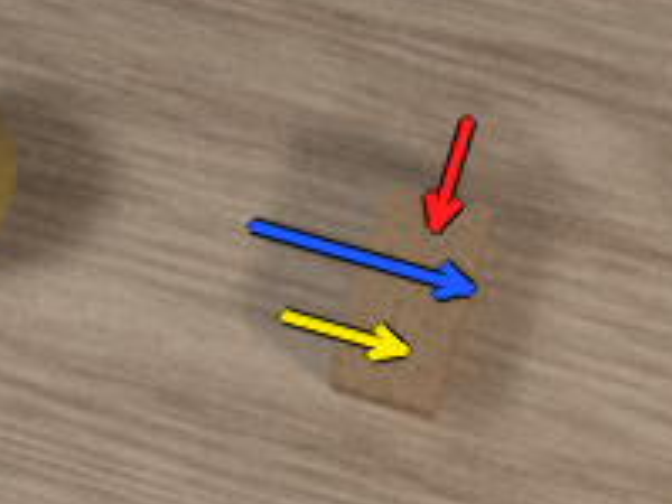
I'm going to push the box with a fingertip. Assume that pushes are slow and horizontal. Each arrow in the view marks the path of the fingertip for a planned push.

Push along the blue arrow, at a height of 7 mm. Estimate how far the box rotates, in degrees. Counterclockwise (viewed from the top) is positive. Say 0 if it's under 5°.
-50
